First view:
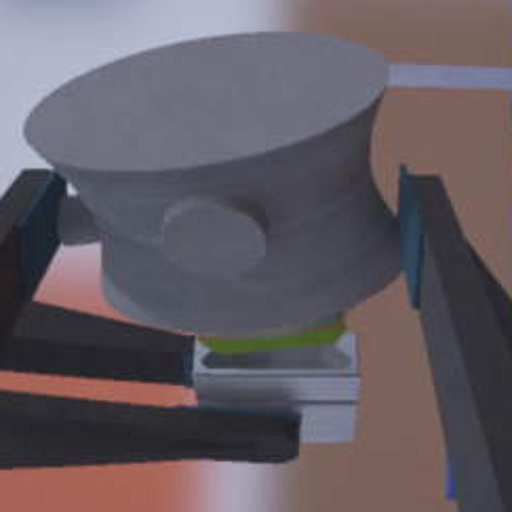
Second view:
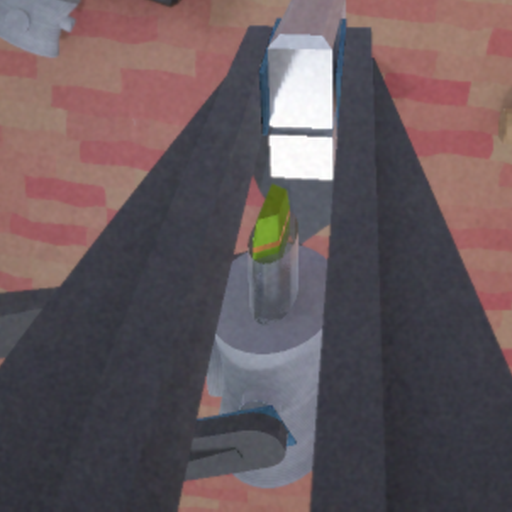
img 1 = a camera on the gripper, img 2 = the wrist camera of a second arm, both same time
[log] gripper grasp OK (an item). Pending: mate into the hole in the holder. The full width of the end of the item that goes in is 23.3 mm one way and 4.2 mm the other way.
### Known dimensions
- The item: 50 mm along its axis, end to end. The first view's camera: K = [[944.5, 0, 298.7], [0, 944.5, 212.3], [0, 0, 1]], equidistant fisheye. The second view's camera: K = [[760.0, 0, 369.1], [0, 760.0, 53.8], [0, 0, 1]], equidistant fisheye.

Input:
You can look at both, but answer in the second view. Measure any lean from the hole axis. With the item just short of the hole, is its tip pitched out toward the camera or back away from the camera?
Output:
Back away from the camera
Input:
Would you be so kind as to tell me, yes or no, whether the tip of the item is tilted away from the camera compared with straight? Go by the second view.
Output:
Yes
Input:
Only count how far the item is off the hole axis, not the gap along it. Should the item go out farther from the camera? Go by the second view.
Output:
No
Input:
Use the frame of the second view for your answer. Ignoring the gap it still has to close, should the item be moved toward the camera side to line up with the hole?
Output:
Yes
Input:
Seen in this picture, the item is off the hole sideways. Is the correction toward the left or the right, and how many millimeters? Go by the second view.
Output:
Toward the right, 7.3 mm
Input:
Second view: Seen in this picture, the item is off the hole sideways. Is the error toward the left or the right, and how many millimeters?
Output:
Toward the left, 7.3 mm
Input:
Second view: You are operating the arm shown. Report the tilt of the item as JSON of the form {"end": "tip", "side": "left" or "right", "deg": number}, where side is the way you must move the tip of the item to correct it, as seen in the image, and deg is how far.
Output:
{"end": "tip", "side": "left", "deg": 2}
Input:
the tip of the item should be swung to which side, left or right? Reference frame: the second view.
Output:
left
